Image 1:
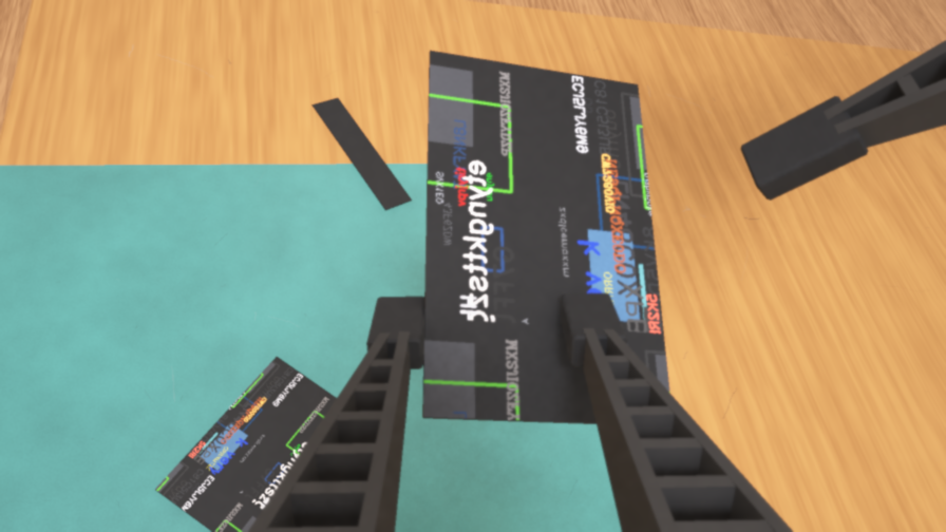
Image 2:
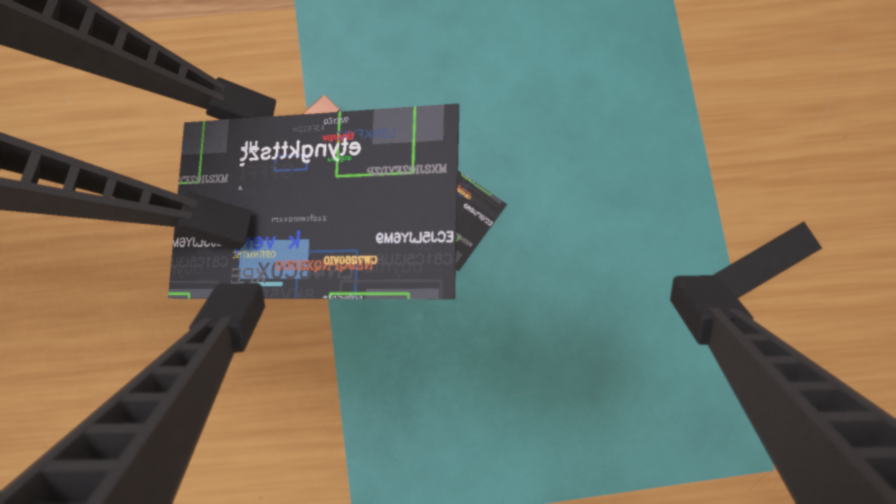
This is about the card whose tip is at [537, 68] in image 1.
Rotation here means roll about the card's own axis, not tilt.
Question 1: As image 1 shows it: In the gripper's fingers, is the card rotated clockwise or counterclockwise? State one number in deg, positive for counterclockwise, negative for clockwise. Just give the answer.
-15
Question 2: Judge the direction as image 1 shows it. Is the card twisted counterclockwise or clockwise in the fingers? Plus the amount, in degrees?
15° clockwise
